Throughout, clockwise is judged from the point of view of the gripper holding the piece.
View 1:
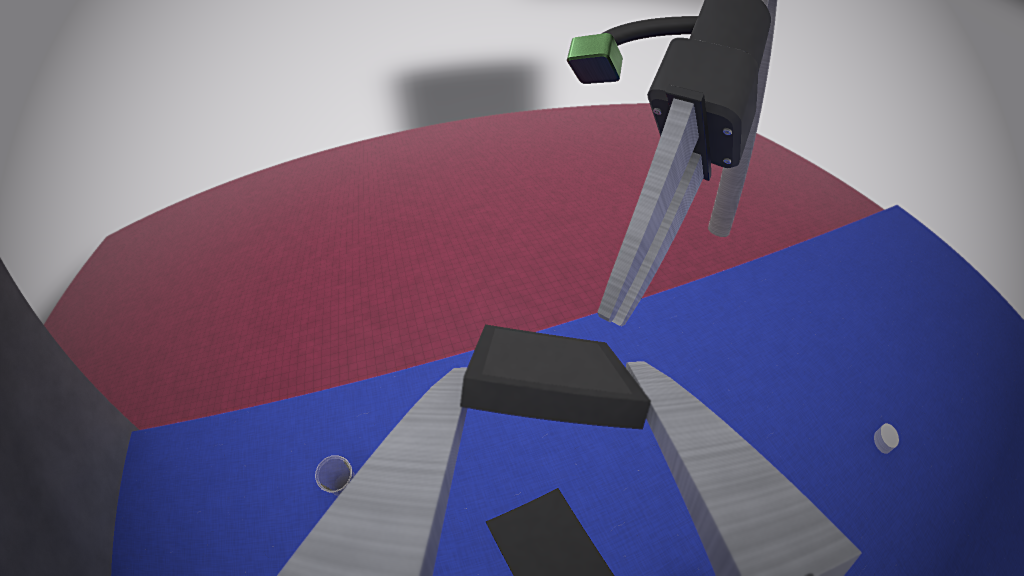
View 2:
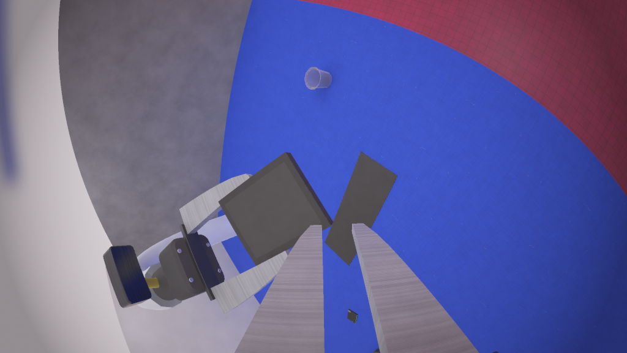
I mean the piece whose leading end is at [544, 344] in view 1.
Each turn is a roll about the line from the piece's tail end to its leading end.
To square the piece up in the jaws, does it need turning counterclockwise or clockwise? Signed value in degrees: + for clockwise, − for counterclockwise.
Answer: -11

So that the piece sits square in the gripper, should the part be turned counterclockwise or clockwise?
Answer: Counterclockwise
